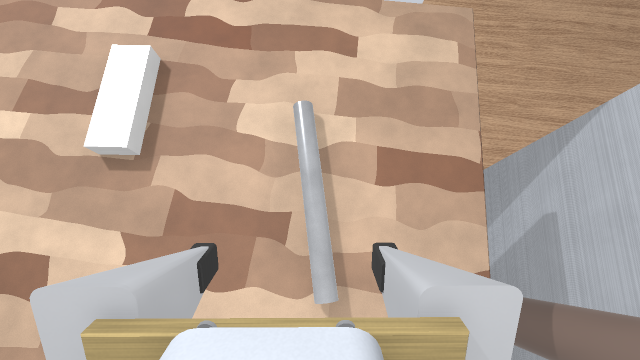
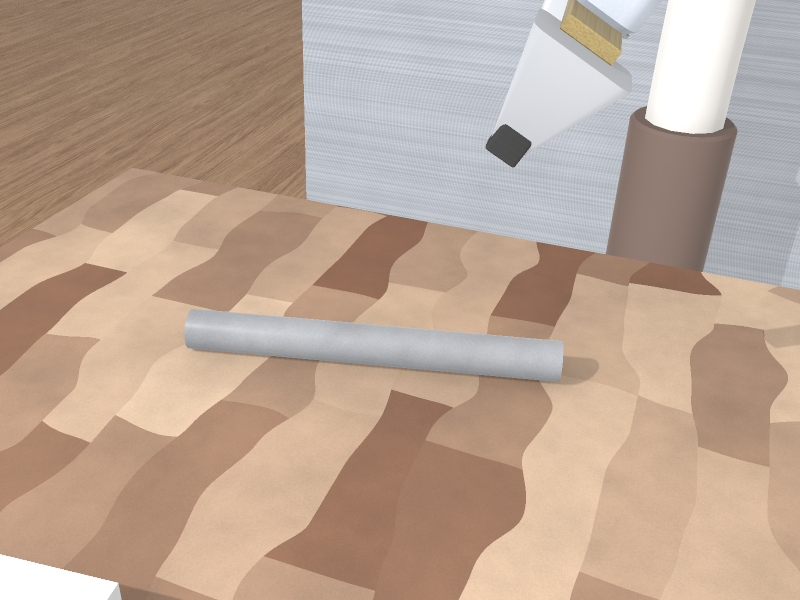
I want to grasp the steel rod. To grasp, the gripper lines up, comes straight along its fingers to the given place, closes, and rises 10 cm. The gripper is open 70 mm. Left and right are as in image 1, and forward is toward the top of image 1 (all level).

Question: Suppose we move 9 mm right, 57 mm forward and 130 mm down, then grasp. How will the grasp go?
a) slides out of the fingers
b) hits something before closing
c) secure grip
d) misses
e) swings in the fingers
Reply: c

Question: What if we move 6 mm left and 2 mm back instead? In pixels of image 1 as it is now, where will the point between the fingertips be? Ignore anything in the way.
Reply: (280, 261)

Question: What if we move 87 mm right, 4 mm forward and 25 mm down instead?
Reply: (458, 250)

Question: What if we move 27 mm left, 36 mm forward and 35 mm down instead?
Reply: (256, 196)

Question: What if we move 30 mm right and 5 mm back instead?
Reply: (361, 266)
